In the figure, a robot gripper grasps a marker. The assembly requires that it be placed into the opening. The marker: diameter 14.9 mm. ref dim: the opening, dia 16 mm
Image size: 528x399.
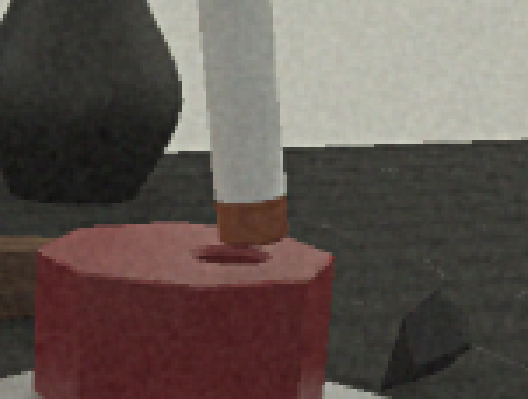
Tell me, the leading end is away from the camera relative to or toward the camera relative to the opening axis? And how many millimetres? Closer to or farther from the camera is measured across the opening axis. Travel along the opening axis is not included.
Can't tell exactly from this view: somewhere between 17.0 mm toward and 2.0 mm toward. A closer look or another angle would help.
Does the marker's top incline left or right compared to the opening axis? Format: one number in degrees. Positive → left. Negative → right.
8.1
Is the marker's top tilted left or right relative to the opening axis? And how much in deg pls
left, 8.1 degrees
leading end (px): [253, 239]
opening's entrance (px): [229, 254]
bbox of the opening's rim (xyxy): [193, 246, 265, 262]
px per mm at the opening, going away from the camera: 1.0
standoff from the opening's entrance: 6.0 mm
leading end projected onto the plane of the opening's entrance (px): [251, 266]
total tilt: 8.6 degrees
